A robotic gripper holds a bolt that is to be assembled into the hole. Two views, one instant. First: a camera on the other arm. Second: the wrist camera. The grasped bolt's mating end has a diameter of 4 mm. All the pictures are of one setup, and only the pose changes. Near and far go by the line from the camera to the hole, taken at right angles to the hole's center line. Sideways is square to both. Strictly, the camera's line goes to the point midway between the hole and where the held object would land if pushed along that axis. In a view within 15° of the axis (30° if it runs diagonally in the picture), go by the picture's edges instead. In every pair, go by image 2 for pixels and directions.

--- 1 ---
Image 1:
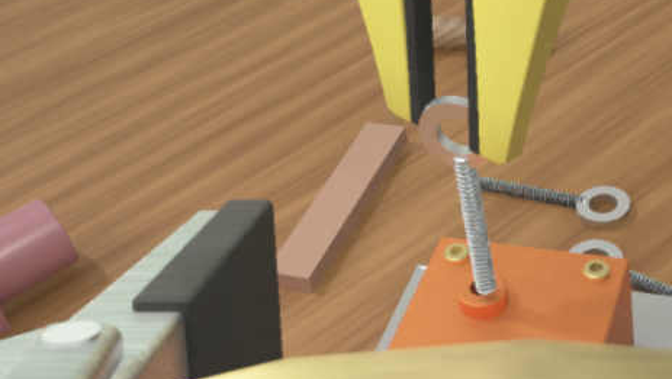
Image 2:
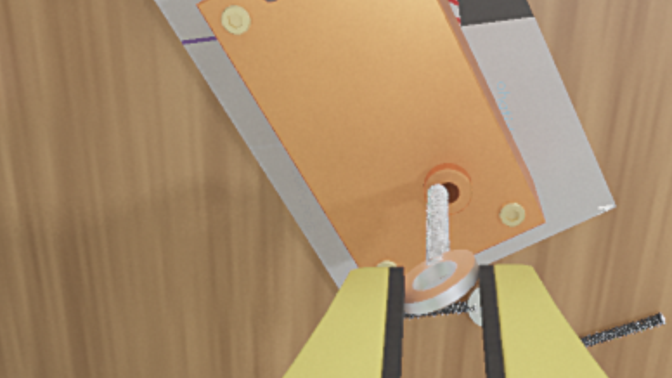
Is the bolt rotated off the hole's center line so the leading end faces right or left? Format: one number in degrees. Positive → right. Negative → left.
0

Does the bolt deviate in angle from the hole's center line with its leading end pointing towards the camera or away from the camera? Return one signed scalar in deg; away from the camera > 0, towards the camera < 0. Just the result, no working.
0
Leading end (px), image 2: [437, 193]

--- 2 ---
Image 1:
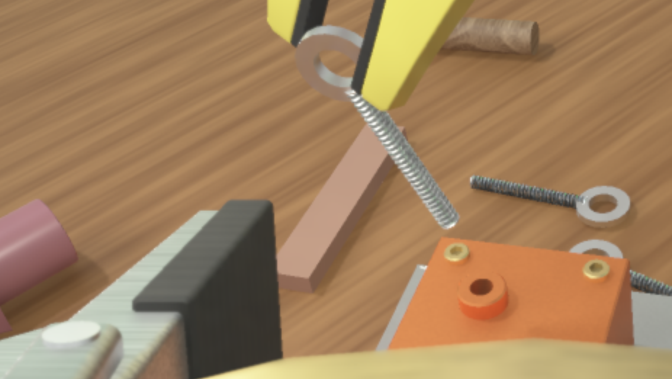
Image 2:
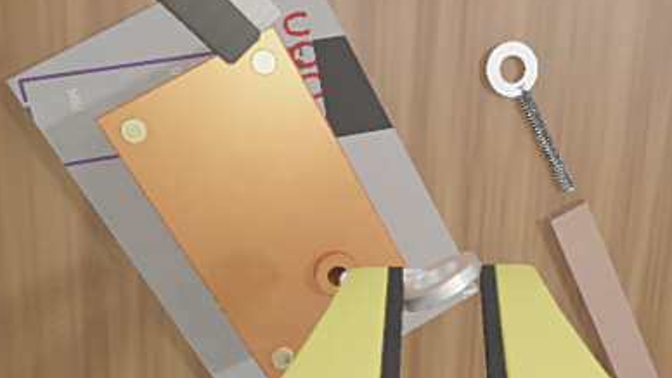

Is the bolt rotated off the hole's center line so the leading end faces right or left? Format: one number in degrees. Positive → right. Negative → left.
-19

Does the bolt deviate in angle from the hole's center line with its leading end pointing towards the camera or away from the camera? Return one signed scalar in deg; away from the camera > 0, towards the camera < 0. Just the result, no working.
7
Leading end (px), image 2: [348, 280]
